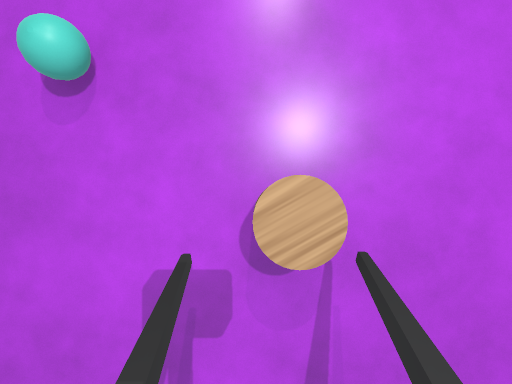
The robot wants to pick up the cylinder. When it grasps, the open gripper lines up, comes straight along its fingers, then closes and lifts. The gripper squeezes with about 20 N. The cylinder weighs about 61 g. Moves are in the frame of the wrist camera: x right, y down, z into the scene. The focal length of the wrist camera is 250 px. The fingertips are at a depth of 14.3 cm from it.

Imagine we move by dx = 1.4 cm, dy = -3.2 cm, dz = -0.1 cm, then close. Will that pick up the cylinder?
Yes.

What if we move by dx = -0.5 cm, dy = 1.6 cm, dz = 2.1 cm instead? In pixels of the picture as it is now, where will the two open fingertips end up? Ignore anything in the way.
[191, 274] and [336, 272]

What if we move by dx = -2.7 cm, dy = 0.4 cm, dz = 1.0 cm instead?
[152, 259] and [306, 258]
